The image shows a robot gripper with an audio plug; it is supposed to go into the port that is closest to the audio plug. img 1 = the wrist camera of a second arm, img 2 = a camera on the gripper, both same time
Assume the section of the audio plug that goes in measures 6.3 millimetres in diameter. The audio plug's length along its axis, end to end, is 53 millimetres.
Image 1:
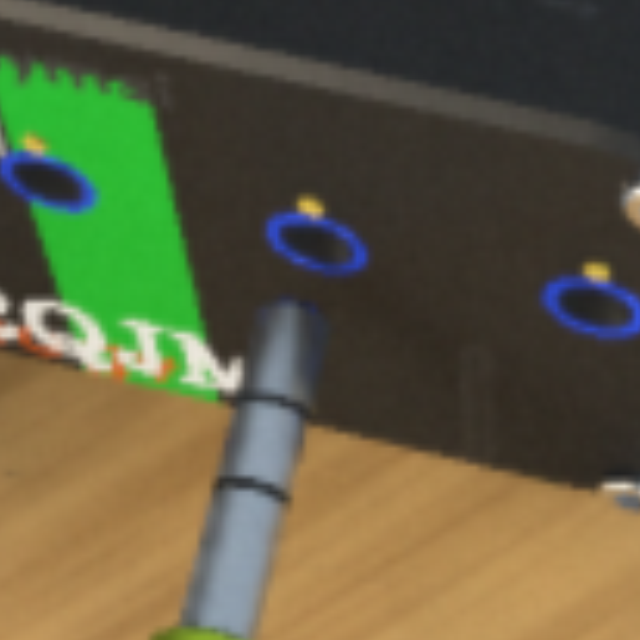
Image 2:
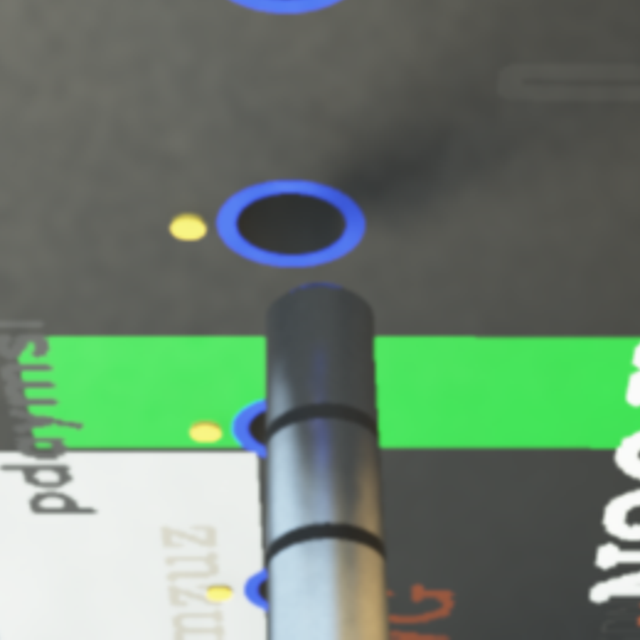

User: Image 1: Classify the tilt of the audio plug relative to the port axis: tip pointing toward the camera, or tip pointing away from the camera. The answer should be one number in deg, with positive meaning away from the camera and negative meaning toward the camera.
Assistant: -1
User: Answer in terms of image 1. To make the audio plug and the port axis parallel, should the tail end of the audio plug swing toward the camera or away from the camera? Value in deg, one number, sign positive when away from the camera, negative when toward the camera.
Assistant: -1
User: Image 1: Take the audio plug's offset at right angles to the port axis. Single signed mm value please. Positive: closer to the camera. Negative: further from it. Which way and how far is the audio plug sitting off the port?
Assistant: -1.7
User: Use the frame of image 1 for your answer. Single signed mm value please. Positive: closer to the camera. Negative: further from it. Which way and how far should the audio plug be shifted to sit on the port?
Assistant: 1.7
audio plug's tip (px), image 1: x=296, y=311
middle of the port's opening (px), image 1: x=316, y=243
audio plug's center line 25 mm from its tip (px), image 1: x=227, y=592
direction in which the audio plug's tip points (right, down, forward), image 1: [0.19, -0.87, 0.46]
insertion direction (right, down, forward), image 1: [0.26, -0.84, 0.48]
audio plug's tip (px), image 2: x=318, y=306
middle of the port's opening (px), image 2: x=291, y=224
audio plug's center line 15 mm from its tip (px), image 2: x=325, y=530
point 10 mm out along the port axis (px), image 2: x=287, y=368
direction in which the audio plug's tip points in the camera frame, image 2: [-0.05, -0.70, 0.72]
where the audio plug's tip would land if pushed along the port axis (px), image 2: x=320, y=225
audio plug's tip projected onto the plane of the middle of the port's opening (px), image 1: x=316, y=253
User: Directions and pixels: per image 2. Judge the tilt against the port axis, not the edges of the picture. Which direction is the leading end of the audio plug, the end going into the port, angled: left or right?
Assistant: left
